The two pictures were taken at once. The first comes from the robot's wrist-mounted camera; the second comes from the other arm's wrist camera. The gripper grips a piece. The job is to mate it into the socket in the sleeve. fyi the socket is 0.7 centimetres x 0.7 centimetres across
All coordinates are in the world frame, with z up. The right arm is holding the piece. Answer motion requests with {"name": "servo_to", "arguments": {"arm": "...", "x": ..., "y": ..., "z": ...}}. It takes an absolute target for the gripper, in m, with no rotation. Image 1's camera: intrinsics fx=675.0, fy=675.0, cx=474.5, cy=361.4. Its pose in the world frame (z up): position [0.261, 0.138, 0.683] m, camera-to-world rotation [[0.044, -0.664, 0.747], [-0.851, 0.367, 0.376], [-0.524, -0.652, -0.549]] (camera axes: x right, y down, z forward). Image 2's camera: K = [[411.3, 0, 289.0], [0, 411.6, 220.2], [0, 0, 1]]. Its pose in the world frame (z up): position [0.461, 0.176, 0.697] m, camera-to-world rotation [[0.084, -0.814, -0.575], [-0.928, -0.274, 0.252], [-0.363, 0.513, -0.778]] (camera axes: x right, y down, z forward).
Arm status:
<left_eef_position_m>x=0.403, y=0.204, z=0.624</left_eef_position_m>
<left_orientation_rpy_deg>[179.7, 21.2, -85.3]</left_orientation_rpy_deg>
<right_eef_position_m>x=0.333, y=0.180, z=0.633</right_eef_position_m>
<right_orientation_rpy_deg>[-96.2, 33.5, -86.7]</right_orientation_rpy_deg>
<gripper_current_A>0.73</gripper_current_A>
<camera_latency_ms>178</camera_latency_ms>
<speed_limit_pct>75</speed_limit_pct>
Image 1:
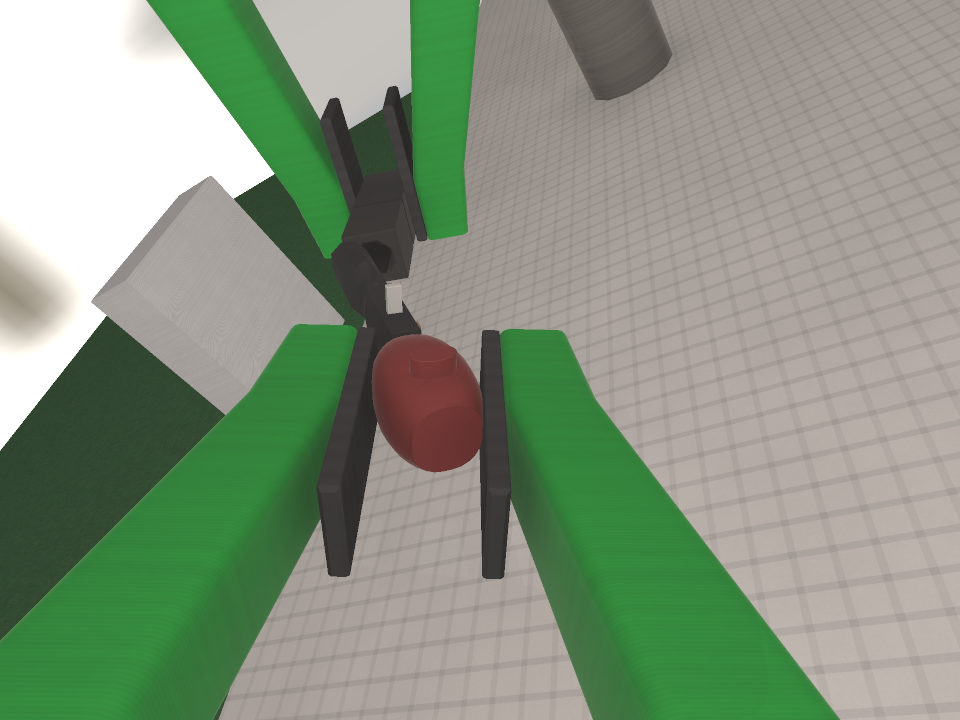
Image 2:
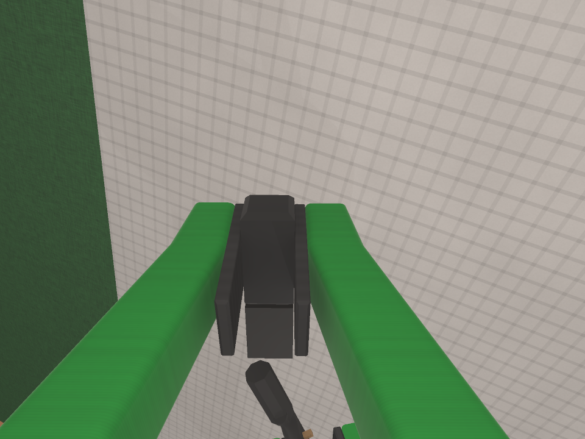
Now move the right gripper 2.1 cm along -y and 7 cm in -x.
{"name": "servo_to", "arguments": {"arm": "right", "x": 0.263, "y": 0.159, "z": 0.633}}
